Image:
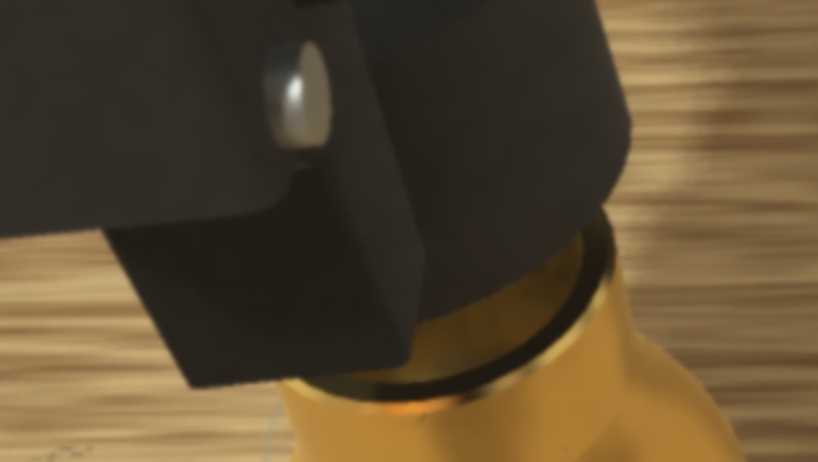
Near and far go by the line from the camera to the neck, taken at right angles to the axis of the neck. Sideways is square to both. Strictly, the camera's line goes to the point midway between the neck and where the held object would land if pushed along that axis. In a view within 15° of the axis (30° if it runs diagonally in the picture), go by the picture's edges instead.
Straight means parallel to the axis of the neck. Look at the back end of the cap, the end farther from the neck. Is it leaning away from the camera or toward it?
Away
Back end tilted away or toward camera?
away
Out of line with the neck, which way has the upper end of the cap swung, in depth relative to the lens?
Away from the lens
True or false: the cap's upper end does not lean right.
true
